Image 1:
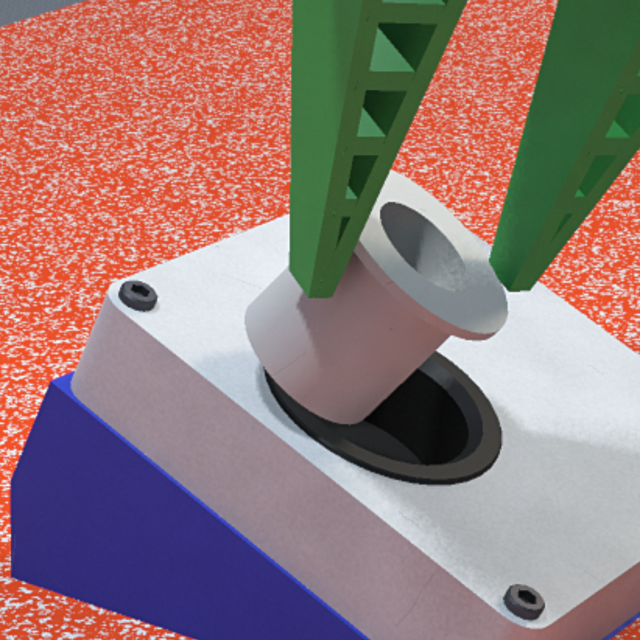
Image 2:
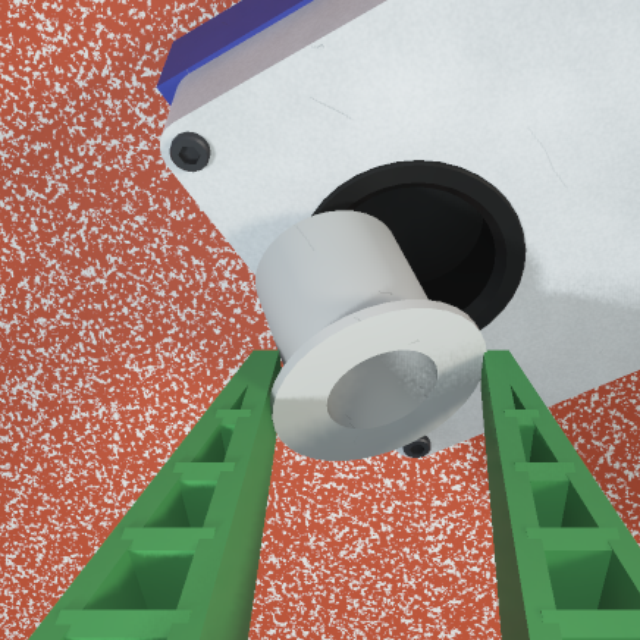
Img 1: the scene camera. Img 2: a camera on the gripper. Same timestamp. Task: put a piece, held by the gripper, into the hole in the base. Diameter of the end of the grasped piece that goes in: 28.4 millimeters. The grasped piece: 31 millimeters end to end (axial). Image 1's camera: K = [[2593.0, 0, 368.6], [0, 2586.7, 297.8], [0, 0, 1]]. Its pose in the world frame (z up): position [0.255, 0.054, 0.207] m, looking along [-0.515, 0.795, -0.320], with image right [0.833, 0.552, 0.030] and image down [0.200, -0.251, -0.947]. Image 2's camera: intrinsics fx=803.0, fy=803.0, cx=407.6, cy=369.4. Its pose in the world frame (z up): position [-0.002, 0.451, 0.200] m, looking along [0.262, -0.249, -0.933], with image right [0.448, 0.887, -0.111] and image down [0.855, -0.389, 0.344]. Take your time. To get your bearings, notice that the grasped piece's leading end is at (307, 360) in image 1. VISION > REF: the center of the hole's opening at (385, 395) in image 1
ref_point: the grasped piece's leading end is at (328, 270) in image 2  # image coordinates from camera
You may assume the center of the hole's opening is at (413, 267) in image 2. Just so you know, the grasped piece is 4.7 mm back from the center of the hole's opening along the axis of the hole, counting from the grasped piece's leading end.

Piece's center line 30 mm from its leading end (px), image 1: (419, 250)
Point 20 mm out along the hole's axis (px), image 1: (428, 308)
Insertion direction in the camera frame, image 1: [-0.37, 0.78, 0.50]
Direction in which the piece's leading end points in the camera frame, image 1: [-0.65, 0.64, 0.42]
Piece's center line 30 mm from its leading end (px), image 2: (380, 386)
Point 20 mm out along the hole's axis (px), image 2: (422, 330)
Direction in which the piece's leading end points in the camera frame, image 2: [-0.36, -0.73, 0.59]
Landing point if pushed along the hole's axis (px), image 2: (327, 257)
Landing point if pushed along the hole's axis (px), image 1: (298, 381)
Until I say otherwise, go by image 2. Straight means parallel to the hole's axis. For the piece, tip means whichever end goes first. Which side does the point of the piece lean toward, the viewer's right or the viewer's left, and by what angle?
The viewer's left, 16°
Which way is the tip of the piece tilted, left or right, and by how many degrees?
Left, 16 degrees
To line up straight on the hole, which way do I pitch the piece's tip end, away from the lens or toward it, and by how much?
Away from the lens, 10°
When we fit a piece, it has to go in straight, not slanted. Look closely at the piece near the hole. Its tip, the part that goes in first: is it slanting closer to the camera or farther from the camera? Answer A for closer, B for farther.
A
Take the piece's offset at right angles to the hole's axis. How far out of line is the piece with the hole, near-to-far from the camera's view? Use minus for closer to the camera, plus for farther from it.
-4.2 mm
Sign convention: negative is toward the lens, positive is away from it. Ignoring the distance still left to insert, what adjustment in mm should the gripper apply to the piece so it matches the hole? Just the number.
4.2
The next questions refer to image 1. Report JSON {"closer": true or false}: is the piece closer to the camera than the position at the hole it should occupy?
{"closer": true}
